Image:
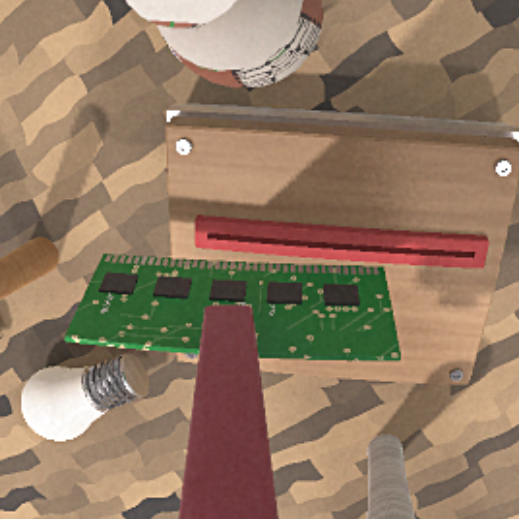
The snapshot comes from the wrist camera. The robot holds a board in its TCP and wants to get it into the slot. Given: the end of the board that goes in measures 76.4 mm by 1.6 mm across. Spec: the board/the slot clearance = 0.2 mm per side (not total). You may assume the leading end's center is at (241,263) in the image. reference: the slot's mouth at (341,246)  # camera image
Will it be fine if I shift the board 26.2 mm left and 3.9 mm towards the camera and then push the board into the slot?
No. That move goes the wrong way. Tilt the board's rear end 5 degrees left and 3 degrees towards the camera, pivoting on its leading end. Shift the board 26.2 mm right and 3.9 mm towards the camera. Then slide it straight in.
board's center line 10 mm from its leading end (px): (238,286)
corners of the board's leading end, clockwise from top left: (109,253), (377,265), (377,270), (109,258)
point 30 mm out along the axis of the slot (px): (338,309)
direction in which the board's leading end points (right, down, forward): [0.10, -0.42, 0.90]
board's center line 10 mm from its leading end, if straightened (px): (235,283)
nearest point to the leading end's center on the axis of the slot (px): (340,268)
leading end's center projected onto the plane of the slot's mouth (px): (248,243)
